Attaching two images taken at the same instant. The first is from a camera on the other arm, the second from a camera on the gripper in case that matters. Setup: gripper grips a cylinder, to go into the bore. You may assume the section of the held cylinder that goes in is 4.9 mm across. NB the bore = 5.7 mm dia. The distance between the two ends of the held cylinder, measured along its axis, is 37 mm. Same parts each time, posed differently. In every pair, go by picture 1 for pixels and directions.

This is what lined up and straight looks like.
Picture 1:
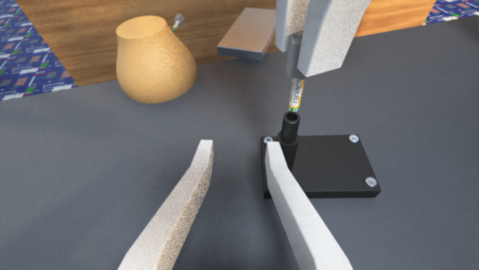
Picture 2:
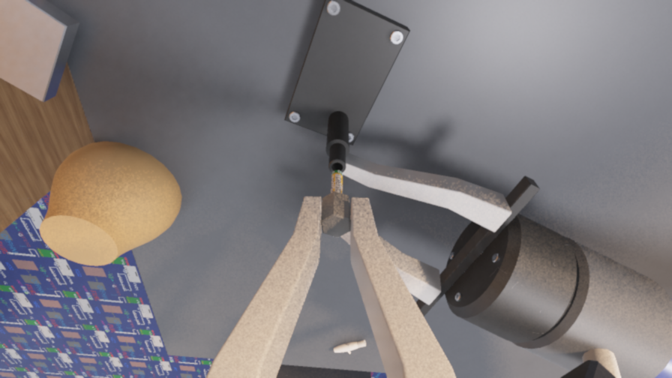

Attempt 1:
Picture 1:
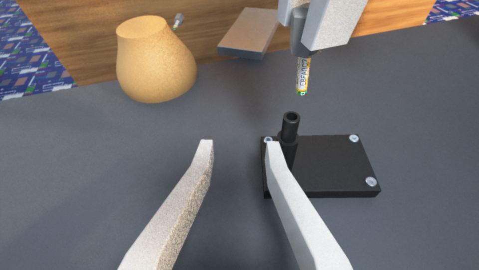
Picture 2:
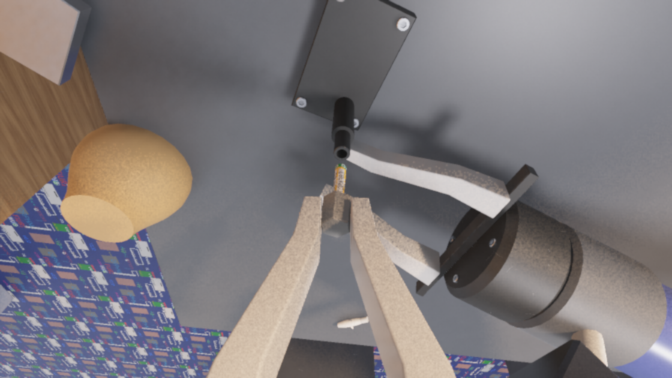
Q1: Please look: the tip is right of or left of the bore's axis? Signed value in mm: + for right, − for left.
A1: 2.1
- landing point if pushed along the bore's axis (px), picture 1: (296, 115)

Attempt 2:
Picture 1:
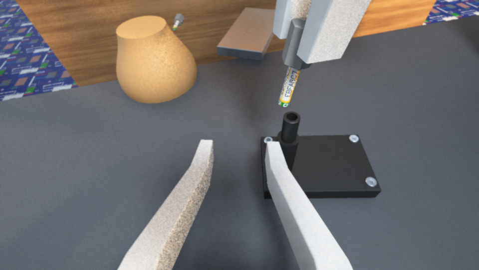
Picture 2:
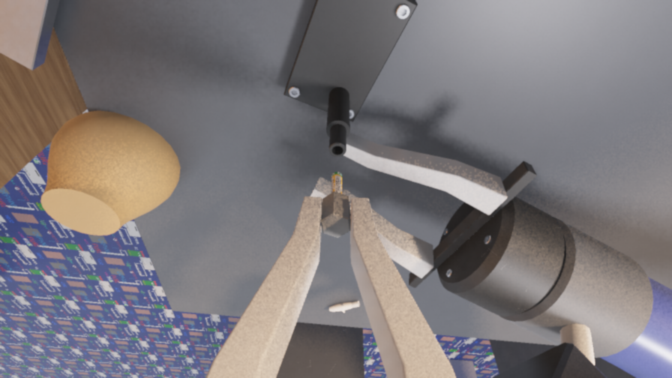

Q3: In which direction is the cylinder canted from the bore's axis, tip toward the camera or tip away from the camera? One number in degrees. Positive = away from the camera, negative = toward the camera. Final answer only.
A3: -5

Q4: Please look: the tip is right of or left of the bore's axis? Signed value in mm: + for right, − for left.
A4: -5.2
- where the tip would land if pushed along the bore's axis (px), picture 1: (280, 120)
